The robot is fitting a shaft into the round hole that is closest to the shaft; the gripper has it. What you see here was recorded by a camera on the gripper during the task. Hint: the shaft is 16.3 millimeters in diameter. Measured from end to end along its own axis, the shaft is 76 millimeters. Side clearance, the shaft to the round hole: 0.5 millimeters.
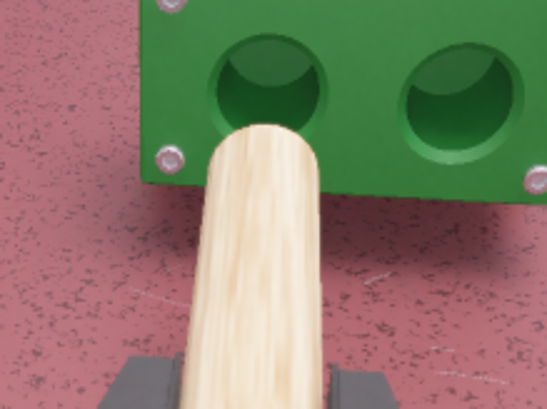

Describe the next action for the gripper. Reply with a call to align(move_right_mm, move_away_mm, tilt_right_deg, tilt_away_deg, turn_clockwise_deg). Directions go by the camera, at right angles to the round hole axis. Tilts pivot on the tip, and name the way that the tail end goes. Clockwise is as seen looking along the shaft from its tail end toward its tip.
align(-0.5, 0.0, -1, -2, 0)
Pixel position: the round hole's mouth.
x=267, y=96
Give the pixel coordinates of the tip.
x=262, y=176
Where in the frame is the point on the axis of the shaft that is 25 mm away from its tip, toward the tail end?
x=257, y=271
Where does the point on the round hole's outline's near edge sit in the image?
x=272, y=43
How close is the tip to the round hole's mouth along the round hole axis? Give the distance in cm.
2.88 cm
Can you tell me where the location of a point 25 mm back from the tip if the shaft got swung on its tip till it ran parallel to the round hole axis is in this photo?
x=254, y=265
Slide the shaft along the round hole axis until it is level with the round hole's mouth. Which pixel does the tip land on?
x=270, y=96
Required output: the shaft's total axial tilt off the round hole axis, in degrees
2
